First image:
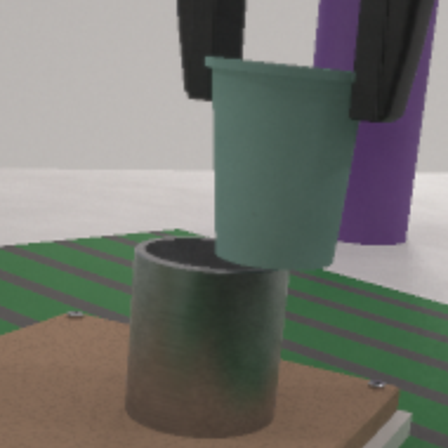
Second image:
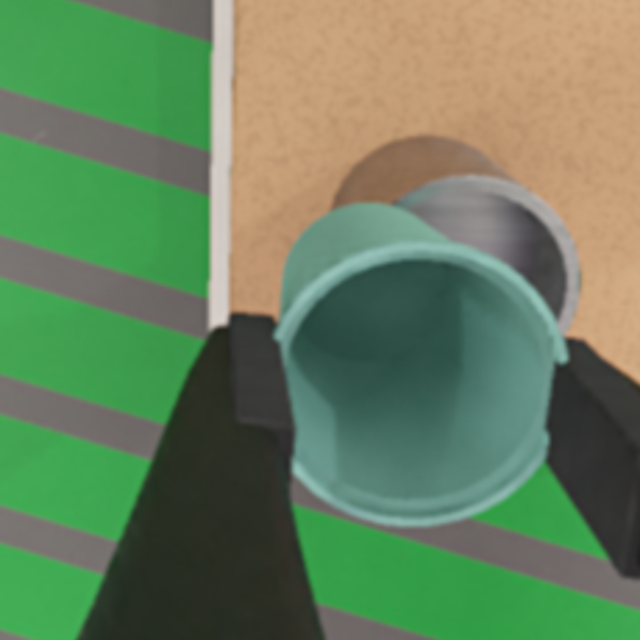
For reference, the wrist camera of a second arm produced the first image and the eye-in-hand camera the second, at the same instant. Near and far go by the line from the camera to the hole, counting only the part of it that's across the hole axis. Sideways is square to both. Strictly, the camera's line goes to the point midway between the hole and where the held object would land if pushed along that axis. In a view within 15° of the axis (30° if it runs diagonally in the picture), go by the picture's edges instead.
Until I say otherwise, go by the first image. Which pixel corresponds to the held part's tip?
x=274, y=256
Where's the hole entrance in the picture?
x=213, y=253
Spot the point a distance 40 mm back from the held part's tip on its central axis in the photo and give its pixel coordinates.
x=289, y=78
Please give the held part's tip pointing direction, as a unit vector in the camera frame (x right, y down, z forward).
[-0.10, 0.96, 0.25]
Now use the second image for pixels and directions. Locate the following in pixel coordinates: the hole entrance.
x=464, y=287
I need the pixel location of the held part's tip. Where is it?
x=366, y=285
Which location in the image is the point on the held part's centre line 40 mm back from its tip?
x=411, y=379
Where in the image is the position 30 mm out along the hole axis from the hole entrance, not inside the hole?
x=511, y=354
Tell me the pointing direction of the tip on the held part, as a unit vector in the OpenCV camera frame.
[0.06, -0.22, 0.97]
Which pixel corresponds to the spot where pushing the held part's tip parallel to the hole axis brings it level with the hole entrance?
x=364, y=281
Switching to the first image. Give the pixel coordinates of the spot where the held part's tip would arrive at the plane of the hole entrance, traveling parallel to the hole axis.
x=273, y=265
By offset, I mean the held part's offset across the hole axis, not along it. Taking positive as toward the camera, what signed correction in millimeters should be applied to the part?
-7.3 mm
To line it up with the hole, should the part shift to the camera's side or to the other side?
the other side
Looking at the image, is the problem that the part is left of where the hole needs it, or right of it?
It's right of it.
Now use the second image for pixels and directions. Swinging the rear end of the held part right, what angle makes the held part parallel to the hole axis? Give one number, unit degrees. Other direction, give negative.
-1.0
